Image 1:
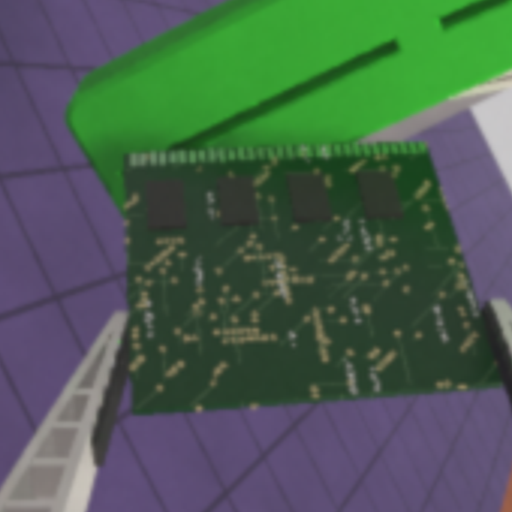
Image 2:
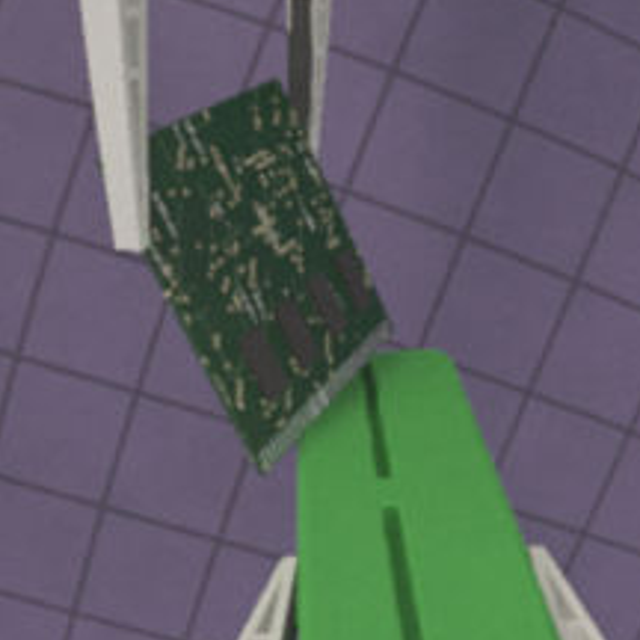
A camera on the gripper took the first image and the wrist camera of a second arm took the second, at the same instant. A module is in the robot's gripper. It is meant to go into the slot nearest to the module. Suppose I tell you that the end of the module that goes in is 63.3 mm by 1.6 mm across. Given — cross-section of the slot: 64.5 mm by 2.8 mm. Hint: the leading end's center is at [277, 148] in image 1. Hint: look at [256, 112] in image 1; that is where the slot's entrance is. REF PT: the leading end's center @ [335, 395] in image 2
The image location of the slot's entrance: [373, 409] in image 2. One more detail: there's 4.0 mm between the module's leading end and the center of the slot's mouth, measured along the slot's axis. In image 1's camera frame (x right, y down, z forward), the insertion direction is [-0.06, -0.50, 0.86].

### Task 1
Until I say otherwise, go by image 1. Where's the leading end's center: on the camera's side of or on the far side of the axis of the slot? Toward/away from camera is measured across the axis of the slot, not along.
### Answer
far side
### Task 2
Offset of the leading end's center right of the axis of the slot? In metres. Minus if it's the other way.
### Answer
0.0042
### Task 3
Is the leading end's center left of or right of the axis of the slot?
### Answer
right
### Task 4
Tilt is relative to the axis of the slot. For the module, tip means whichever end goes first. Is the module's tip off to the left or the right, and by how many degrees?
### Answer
The left, 6°
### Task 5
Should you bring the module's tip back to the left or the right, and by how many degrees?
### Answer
The right, 6°
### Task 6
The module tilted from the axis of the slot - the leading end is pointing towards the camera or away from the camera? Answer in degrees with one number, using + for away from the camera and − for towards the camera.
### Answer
-21
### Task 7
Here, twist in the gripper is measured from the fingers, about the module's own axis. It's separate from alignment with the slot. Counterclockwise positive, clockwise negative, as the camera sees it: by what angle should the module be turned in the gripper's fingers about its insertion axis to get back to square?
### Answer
5°
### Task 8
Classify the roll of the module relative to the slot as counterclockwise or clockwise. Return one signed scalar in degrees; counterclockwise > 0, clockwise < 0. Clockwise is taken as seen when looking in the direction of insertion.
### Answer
-28
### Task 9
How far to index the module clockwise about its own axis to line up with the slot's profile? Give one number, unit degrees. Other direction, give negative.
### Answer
-28
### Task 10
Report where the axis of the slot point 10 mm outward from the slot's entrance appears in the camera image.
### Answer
[256, 127]
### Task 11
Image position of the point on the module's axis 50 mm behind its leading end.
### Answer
[310, 334]
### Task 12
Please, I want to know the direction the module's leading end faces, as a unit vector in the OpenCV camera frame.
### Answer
[-0.15, -0.77, 0.62]
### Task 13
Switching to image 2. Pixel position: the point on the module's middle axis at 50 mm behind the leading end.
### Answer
[228, 176]
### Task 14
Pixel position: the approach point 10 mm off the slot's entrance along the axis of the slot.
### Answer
[371, 364]
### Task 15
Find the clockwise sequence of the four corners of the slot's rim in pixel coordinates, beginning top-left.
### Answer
[359, 358], [370, 357], [393, 476], [377, 477]
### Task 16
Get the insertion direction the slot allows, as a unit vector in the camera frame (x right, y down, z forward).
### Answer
[0.03, 0.85, 0.52]
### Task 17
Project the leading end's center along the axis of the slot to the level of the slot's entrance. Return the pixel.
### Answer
[336, 413]
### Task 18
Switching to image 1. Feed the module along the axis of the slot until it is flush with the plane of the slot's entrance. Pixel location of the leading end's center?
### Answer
[276, 141]
